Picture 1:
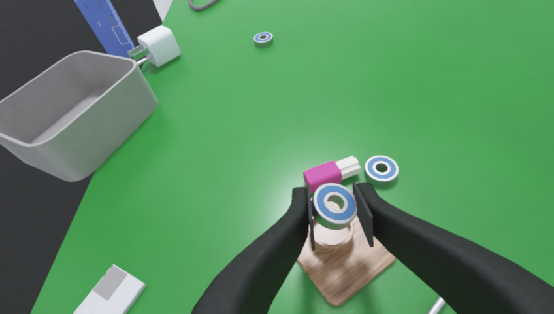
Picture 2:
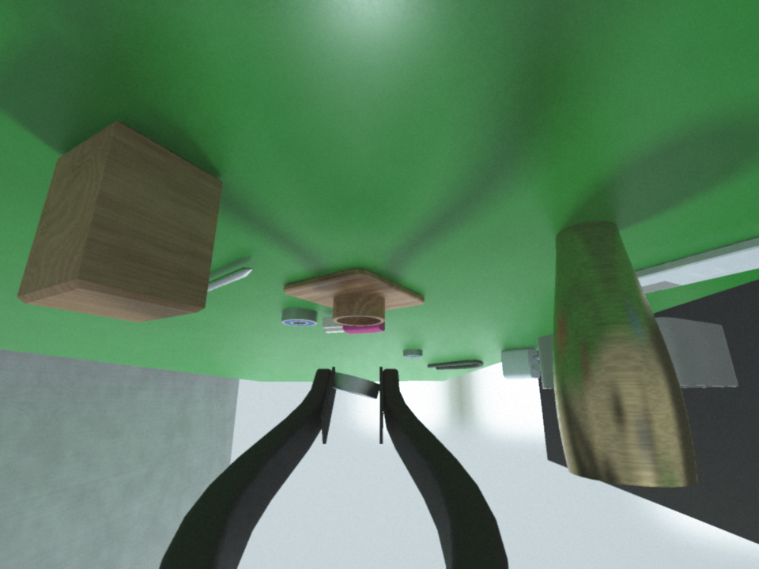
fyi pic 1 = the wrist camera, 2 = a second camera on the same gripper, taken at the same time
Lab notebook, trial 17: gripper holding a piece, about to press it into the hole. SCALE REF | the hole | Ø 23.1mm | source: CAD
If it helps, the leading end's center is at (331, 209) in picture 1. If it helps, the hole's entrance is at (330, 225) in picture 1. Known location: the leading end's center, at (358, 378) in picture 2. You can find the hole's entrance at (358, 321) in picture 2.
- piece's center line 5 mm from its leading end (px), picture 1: (334, 204)
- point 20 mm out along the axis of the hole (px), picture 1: (331, 209)
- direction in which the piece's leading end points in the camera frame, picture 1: [-0.12, 0.61, 0.78]
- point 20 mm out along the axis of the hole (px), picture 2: (358, 360)
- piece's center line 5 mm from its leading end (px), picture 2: (355, 389)
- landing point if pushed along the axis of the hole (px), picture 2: (359, 319)
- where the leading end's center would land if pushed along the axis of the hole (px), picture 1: (331, 233)
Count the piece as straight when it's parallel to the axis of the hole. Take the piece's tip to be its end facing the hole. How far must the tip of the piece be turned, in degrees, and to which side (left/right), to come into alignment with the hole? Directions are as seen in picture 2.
14.6 degrees, left
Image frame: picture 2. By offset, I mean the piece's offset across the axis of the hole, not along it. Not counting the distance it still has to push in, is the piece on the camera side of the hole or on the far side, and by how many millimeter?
On the camera side, 4.9 mm.
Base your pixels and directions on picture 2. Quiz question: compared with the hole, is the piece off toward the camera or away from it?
Toward it
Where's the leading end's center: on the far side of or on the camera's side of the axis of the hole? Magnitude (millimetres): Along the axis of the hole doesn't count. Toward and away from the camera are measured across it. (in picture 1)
4.9 mm to the camera's side
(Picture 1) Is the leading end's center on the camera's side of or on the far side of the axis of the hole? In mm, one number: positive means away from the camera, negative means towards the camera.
-4.9
